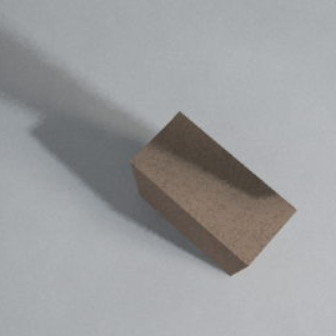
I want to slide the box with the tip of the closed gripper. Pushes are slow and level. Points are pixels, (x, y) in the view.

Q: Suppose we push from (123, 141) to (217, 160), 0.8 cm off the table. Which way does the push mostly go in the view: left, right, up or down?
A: right

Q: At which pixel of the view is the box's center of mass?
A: (207, 201)

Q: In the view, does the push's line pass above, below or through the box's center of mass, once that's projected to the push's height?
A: Above it

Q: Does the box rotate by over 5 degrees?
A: Yes.
